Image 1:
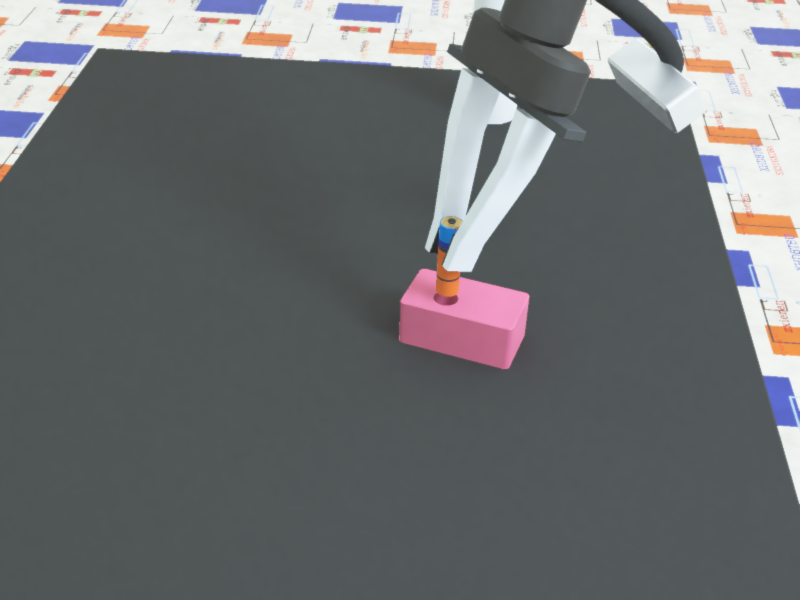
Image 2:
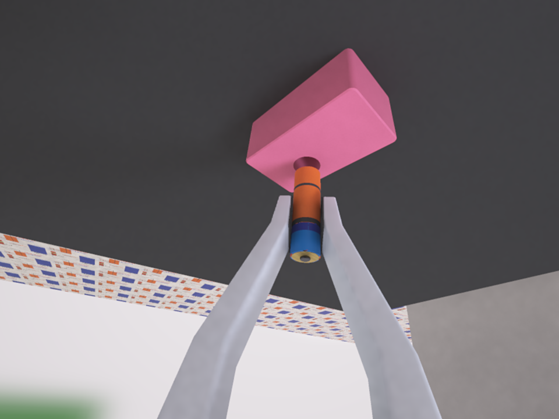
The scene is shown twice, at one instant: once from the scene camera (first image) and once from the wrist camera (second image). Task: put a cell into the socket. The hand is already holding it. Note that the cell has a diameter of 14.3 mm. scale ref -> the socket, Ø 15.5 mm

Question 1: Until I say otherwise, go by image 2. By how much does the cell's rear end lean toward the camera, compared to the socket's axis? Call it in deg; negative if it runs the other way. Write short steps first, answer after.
If it were straight, the cell would be seen about 51° from end-on
It's seen about 51° from end-on
Its rear end leans 51 - 51 = 0°
Answer: 0

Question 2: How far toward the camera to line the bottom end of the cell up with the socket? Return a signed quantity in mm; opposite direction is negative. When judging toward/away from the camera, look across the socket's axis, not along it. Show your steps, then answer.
Image 2: tip at x=307, y=174, socket at x=306, y=165
Image 1: tip at x=447, y=290, socket at x=445, y=298
Let g be the gap along the axis, d the offset away from image 2's camera, and s the offset to the right in image 2
s ≈ 0.5 mm
In image 2 it looks 4.6 mm out along the axis: 0.75 g + 0.66 d = 4.6
In image 1 it looks 4.9 mm out along the axis: 0.81 g - 0.31 d - 0.5 s = 4.9
Solving: g = 6.3 mm, d = -0.2 mm
Answer: -0.2

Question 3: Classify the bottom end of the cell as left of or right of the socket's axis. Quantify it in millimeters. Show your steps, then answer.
Tip at x=307, y=174, socket at x=306, y=165
Gap along the axis ≈ 6.4 mm
Pushed straight in, it lands at x=307, y=165
Its miss has a component of 0.9 px right
Scale that way ≈ 1.76 px/mm
Offset = 0.9 / 1.76 = 0.5 mm
Answer: Right, 0.5 mm
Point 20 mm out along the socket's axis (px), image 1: x=447, y=271
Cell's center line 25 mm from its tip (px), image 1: x=449, y=256
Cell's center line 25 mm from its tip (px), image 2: x=306, y=212
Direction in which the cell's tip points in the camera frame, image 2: [0.07, -0.84, 0.53]
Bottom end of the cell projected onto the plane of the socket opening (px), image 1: x=446, y=298
